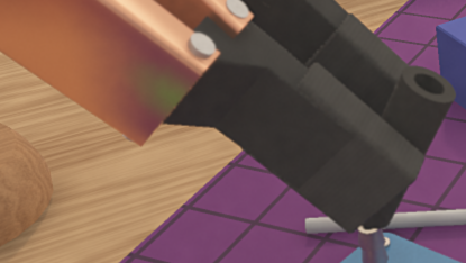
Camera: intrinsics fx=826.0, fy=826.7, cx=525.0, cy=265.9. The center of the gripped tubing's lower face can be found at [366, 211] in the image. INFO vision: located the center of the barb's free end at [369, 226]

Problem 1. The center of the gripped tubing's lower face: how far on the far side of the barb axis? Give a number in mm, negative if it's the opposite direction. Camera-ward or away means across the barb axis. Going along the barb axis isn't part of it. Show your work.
Bottom at [366, 211], barb at [369, 226]
Gap along the axis ≈ 5.6 mm
Pushed straight on, it lands at [369, 229]
Its miss has a component of 3.4 px nearer to the camera
Scale that way ≈ 2.45 px/mm
Offset = 3.4 / 2.45 = 1.4 mm
So: -1.4
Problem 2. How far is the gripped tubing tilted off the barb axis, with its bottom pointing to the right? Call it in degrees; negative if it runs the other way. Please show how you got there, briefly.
Bottom at [366, 211]
30 mm back along its center line: [413, 116]
If it were straight, that would be at [346, 104]
The difference has a component of 64.0 px to the right
At about 4.53 px/mm, that's 64.0 / 4.53 = 14.1 mm
Its back end leans asin(14.1 / 30) = 28° that way, so its bottom points to the left
So: -28
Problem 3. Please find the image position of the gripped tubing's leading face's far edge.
[364, 194]
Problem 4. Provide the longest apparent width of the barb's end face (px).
22 px
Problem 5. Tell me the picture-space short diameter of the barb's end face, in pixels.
13 px
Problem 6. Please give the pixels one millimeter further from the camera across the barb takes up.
2.4
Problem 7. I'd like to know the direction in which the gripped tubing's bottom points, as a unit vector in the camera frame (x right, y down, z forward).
[-0.46, 0.68, 0.57]
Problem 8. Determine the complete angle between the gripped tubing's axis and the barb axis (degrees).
29°
